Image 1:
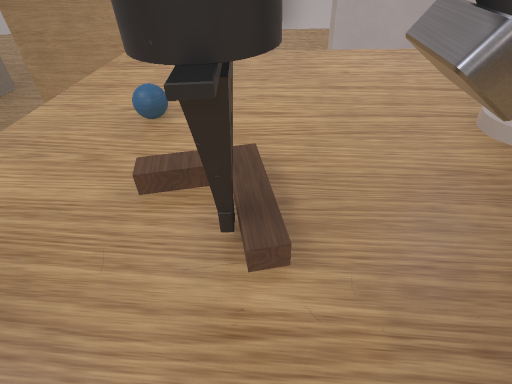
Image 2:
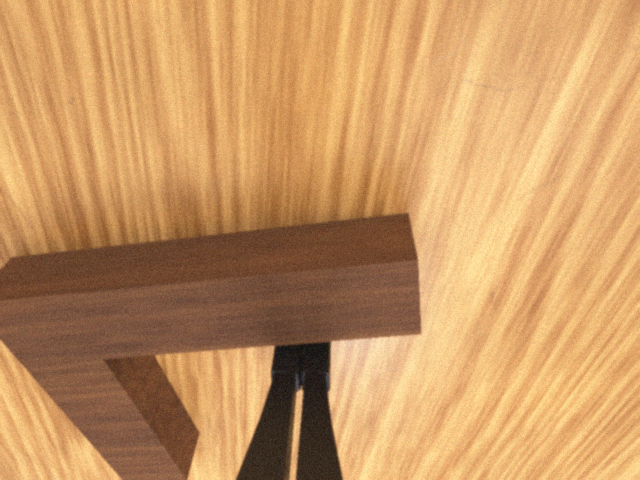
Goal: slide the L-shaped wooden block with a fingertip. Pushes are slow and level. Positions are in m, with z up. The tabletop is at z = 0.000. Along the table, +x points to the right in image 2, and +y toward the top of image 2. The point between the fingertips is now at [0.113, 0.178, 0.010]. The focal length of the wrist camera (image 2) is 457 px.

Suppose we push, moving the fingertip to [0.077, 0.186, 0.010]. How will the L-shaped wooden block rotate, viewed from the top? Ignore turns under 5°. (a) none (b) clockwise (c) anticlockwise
c

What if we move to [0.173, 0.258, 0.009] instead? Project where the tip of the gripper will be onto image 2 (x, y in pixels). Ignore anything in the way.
[585, 87]

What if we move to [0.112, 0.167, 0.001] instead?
[305, 335]

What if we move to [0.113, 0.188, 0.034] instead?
[298, 379]

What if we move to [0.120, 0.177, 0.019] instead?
[325, 361]
